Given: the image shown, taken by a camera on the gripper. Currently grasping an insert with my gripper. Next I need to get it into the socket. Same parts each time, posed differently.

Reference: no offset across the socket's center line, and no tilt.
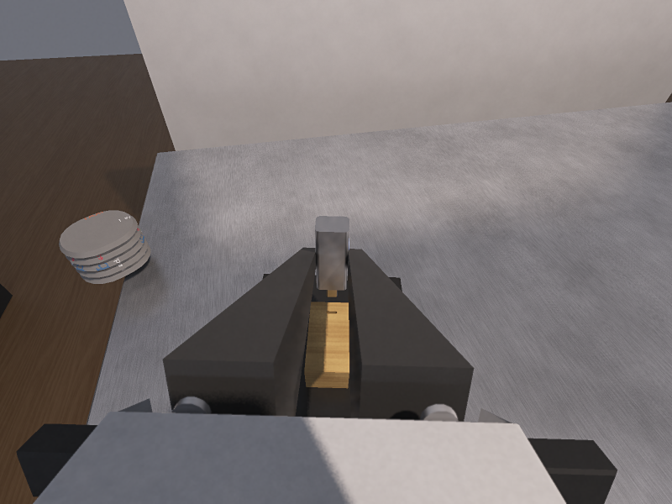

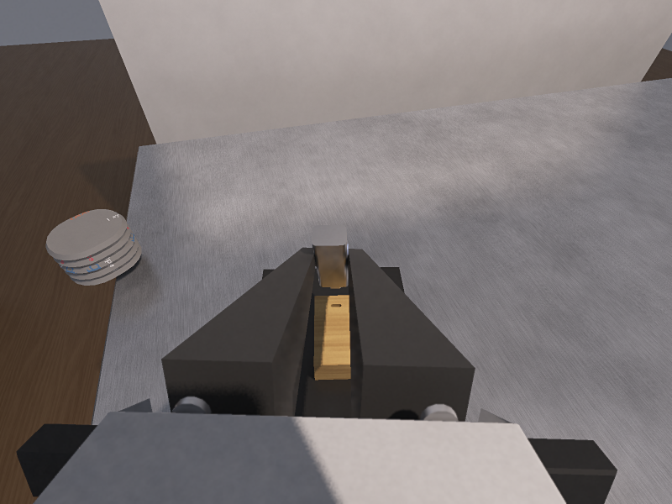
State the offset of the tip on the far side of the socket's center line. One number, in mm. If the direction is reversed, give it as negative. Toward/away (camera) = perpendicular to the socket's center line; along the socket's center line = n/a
2.3
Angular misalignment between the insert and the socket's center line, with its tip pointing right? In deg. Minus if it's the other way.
3
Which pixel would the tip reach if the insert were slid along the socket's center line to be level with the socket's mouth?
(334,301)

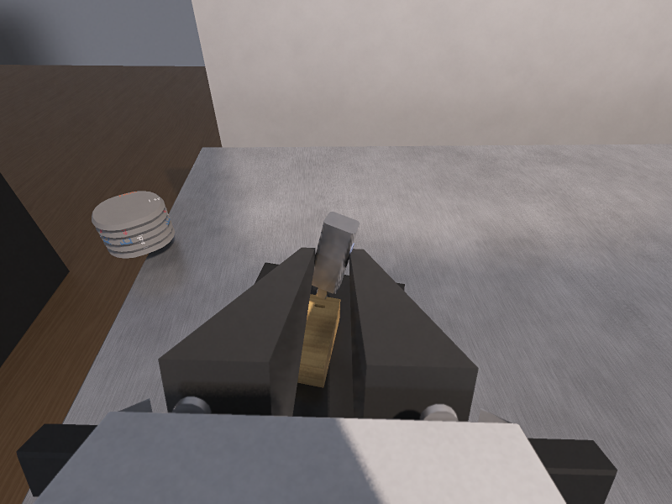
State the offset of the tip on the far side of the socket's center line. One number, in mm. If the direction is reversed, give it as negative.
1.4
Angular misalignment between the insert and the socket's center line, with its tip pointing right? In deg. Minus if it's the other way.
-11
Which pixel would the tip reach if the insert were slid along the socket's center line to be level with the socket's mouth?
(321,303)

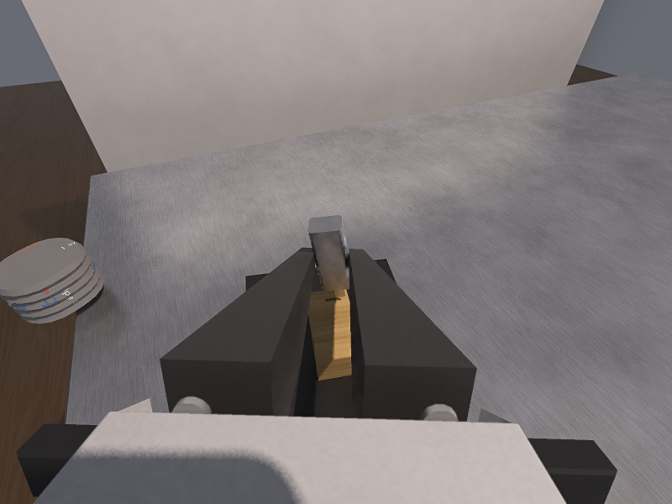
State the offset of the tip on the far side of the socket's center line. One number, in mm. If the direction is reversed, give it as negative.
-0.5
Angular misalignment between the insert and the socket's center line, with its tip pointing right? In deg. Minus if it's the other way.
8
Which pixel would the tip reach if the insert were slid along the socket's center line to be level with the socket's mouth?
(339,300)

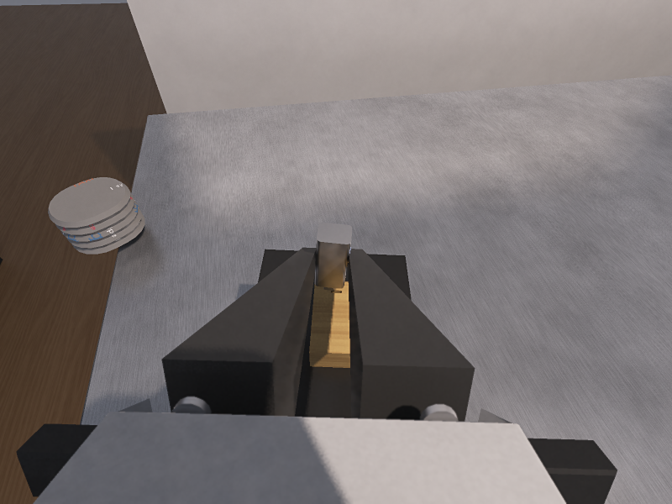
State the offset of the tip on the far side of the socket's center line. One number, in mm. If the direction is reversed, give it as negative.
0.0
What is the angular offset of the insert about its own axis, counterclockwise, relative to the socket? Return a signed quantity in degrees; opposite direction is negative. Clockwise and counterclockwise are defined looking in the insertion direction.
-3
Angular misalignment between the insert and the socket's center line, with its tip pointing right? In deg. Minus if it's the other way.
-2
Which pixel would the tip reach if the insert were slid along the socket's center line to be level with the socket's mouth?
(328,291)

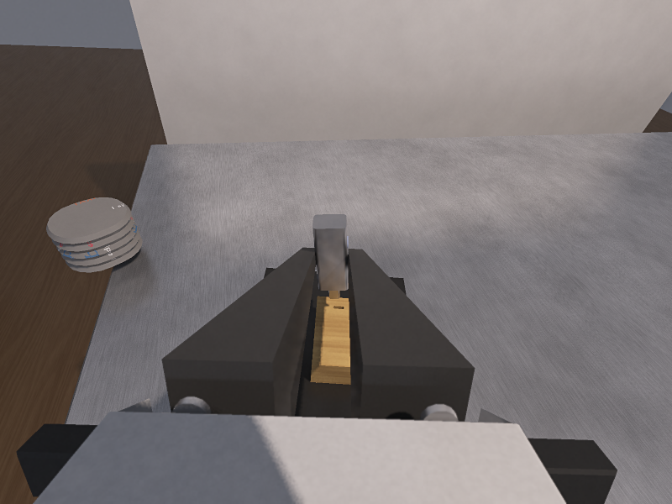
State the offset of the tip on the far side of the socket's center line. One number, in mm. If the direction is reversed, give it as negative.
-2.4
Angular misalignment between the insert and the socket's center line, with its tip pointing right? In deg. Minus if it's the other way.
7
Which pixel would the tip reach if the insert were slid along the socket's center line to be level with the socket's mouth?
(332,310)
